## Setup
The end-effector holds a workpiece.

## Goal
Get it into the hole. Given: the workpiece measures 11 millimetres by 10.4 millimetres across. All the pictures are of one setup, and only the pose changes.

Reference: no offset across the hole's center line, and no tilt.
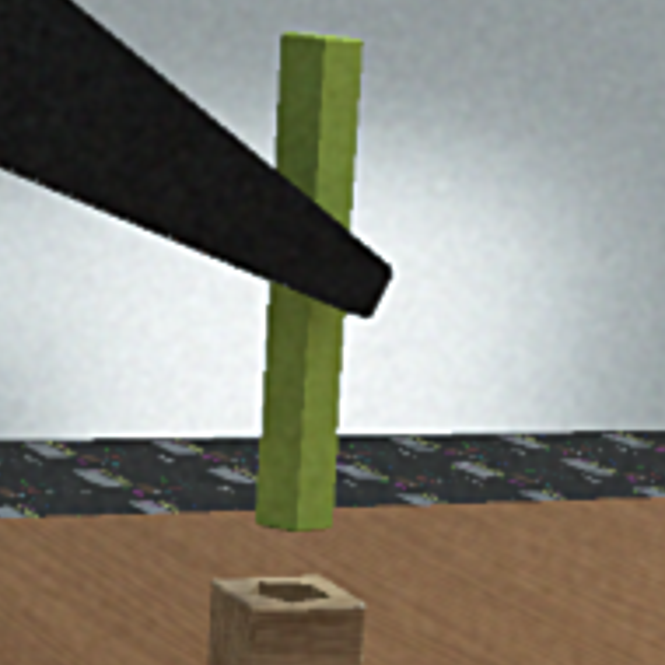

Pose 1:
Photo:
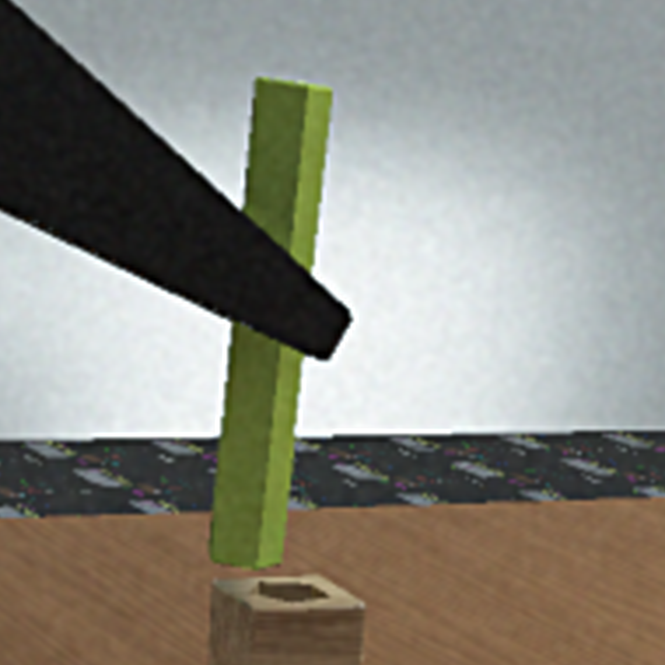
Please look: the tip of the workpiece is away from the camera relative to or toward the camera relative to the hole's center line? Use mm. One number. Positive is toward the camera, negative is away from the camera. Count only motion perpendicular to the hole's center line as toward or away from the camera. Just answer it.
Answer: -1.3
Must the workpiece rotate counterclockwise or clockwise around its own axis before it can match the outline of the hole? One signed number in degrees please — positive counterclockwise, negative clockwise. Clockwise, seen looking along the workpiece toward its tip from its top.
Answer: -18
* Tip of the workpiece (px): (241, 561)
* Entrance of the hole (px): (288, 591)
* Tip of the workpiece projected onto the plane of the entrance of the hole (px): (240, 586)

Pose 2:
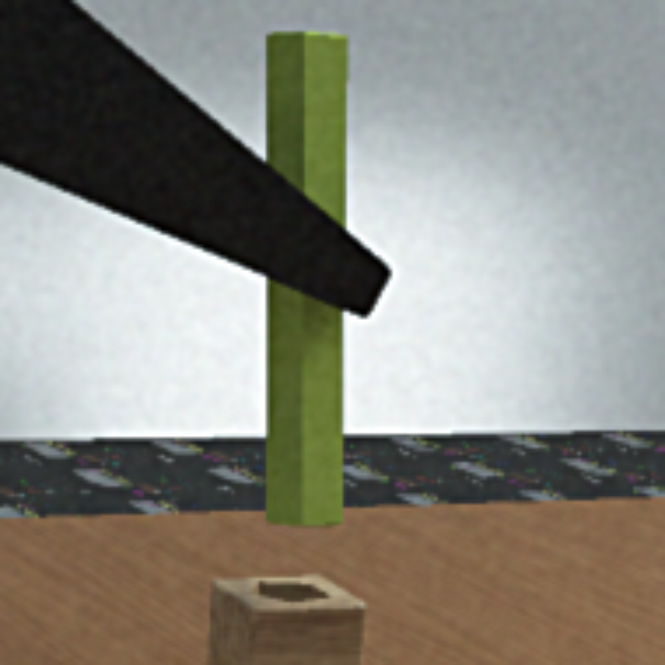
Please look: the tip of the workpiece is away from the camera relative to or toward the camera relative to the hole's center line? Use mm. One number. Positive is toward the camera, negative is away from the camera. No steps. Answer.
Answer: -0.6
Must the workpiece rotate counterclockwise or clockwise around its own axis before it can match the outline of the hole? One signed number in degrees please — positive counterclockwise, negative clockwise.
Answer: 10
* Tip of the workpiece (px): (305, 523)
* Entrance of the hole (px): (288, 591)
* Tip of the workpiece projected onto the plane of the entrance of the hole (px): (301, 591)
